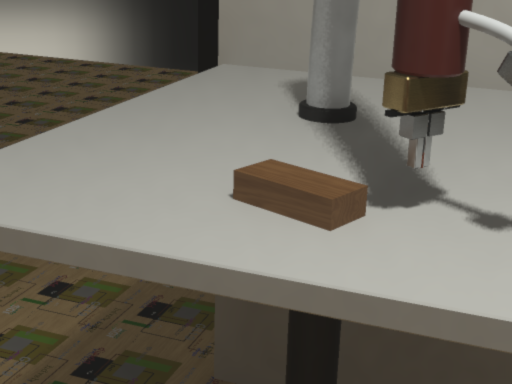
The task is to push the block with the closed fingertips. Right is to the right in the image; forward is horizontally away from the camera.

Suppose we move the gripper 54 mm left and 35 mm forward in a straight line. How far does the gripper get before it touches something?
All the way
